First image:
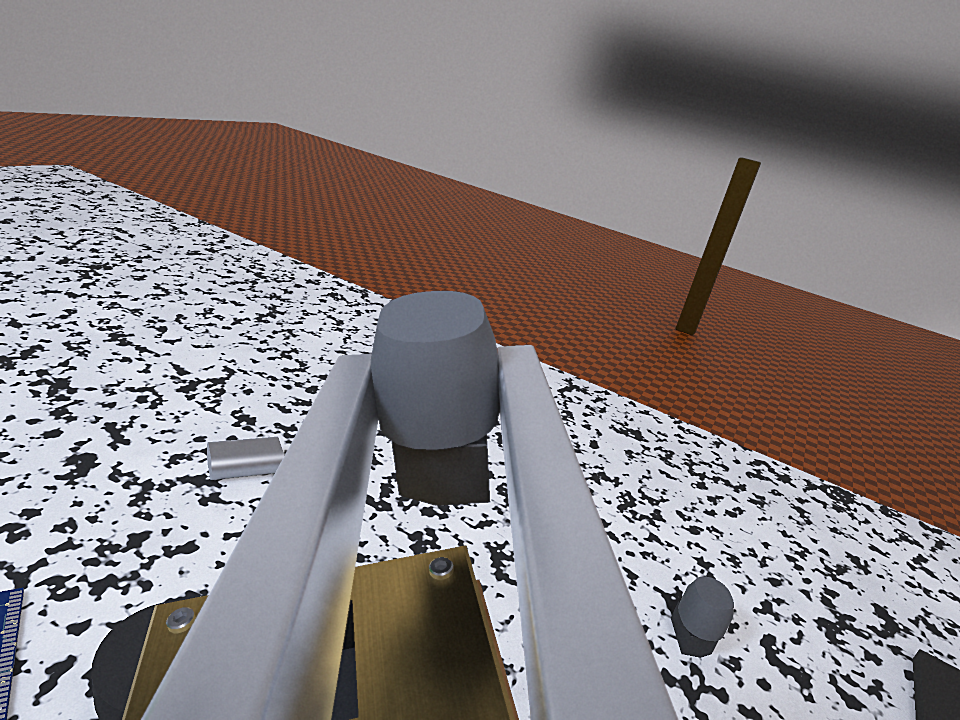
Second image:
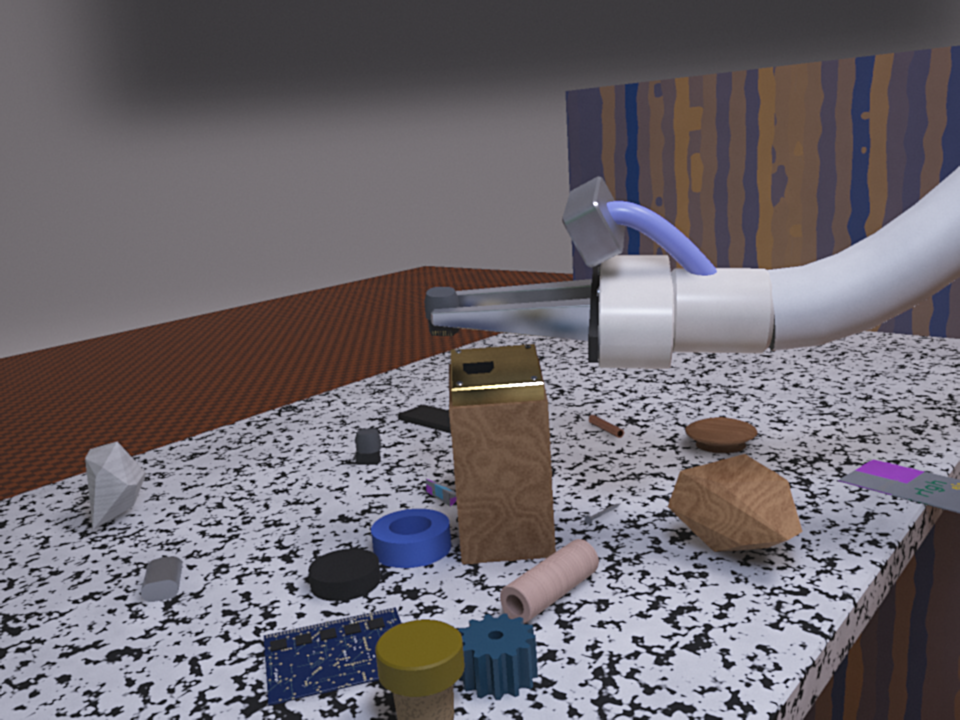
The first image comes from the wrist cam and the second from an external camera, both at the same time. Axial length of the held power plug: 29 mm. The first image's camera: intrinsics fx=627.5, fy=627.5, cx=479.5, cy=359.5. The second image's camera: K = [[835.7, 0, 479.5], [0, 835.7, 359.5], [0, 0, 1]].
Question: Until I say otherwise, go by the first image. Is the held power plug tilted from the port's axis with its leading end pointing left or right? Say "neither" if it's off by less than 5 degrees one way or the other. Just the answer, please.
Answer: neither
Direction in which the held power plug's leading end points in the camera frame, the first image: [0.04, 0.88, 0.48]
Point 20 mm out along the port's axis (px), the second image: x=476, y=340
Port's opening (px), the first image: x=303, y=664
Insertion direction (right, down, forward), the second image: [0.06, 0.87, 0.49]
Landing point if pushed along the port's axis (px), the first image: x=450, y=533
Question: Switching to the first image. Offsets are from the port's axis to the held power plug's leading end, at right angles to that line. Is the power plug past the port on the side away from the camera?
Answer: Yes
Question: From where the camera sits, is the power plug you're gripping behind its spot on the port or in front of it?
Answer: Behind
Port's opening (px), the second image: x=478, y=367
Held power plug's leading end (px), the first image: x=444, y=466
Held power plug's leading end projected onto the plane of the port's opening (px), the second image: x=446, y=351
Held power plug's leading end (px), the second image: x=444, y=331
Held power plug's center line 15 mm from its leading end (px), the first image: x=438, y=393
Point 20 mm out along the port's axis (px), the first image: x=277, y=568
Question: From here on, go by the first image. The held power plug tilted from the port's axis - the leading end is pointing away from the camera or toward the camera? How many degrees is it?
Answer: 0.0 degrees
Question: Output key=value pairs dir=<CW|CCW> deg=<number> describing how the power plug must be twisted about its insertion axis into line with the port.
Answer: dir=CCW deg=10.6
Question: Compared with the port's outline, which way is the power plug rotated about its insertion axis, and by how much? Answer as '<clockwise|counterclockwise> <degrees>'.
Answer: clockwise 10.6
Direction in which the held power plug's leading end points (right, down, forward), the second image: [0.06, 0.87, 0.49]
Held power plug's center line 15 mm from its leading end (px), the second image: x=442, y=311
